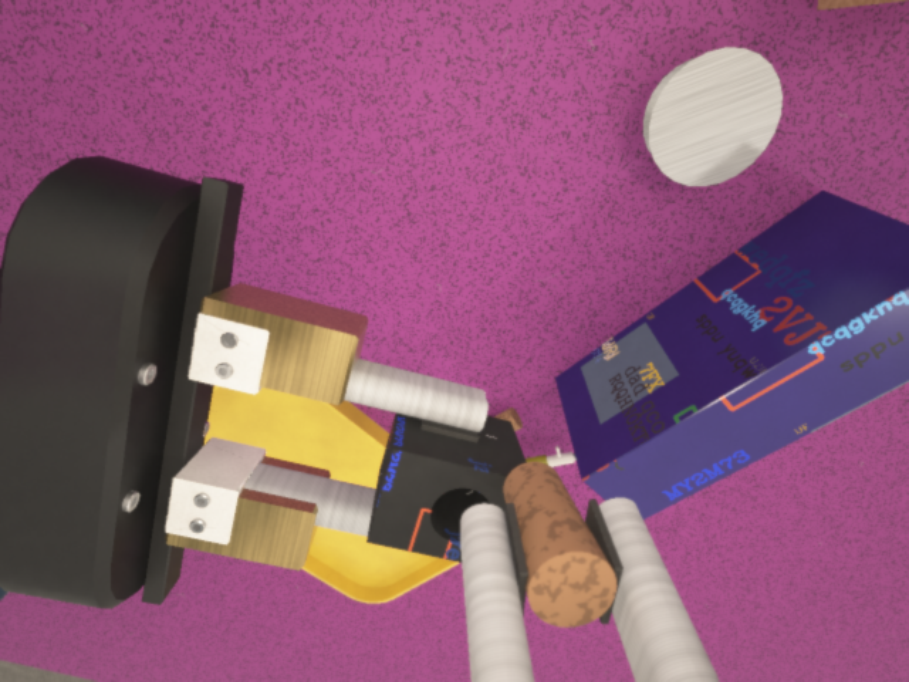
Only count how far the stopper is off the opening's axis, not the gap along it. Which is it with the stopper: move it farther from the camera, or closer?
Move it farther from the camera, 6.0 mm.
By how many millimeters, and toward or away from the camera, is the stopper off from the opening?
6.0 mm toward the camera.
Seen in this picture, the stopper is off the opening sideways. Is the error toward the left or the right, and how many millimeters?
Toward the right, 18.4 mm
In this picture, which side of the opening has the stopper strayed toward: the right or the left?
It has strayed toward the right.
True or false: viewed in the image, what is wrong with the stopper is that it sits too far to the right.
True
